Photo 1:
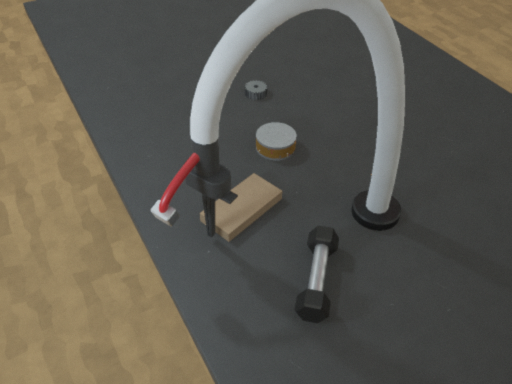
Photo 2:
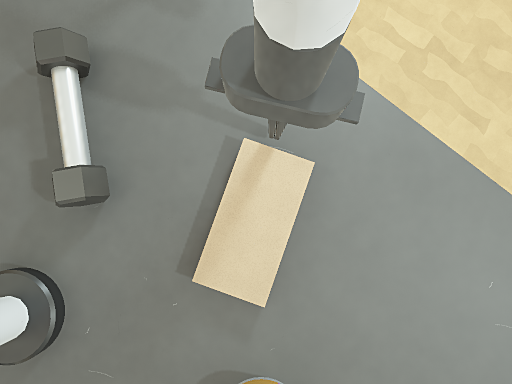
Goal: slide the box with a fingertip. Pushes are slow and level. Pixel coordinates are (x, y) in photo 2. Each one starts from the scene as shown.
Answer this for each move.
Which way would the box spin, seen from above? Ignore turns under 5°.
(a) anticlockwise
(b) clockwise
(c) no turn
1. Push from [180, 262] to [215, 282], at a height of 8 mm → a
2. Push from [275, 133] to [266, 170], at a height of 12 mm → c
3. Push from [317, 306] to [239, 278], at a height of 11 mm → b
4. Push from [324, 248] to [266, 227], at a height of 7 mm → c
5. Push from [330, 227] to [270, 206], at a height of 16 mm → a
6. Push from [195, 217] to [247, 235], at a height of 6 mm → a
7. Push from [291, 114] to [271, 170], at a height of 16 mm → c
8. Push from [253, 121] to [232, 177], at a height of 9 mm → a
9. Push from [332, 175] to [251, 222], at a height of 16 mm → a
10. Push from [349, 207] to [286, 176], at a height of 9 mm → a
